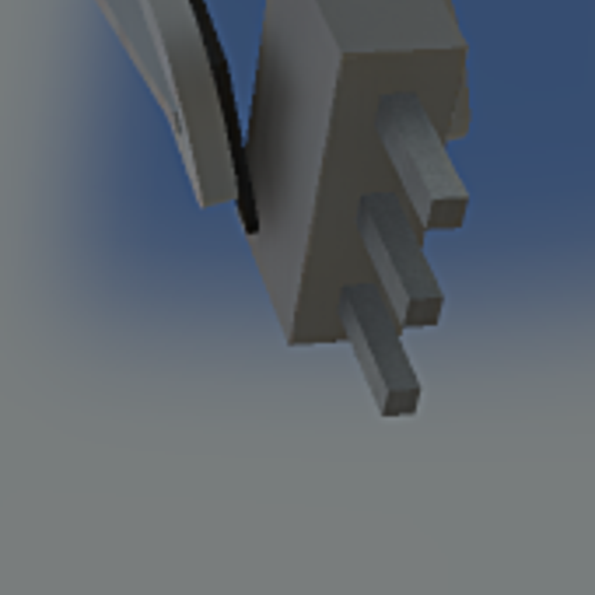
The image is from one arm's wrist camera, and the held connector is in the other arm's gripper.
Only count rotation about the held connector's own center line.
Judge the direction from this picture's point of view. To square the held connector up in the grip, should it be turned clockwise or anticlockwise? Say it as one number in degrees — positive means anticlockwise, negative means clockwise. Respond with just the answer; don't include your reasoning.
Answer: 15.9

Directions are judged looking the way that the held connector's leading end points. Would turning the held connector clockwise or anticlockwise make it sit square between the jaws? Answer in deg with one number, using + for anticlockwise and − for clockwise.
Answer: -15.9

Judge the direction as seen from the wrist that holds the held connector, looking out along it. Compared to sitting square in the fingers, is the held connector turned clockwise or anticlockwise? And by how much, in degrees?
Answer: Anticlockwise, 15.9°

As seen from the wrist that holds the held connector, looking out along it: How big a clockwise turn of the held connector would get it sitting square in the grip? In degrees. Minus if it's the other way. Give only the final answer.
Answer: 15.9
